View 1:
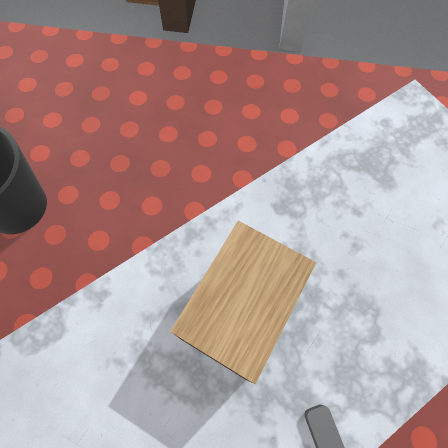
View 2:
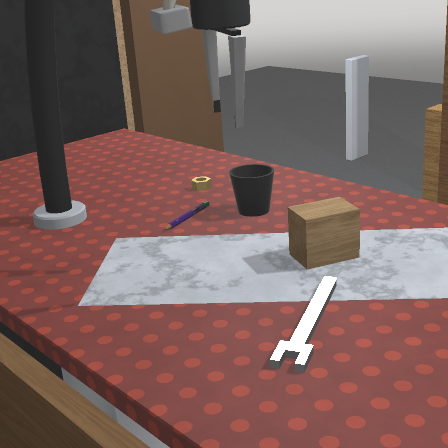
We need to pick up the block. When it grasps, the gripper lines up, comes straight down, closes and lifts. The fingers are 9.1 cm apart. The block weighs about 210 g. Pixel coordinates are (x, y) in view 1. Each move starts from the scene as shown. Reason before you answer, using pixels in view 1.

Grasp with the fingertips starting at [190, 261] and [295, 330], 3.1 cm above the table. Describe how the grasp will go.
Way in: clear.
The fingers overlap it by 4.3 cm from their tips.
Width at the pads: 5.7 cm
Once gripped, the pads press on it head-on.
Weight: about 210 g
Center of mass: [242, 305], 0.7 cm horizontally from the middle of where it's gripped
The pads can hold that.
Answer: It's held firmly, and lifts cleanly.

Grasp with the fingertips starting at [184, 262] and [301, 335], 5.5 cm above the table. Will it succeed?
Way in: clear.
The fingers overlap it by 1.9 cm from their tips.
Width at the pads: 5.7 cm
Once gripped, the pads press on it head-on.
Weight: about 210 g
Center of mass: [242, 305], 0.2 cm horizontally from the middle of where it's gripped
The pads can hold that.
Answer: Yes.
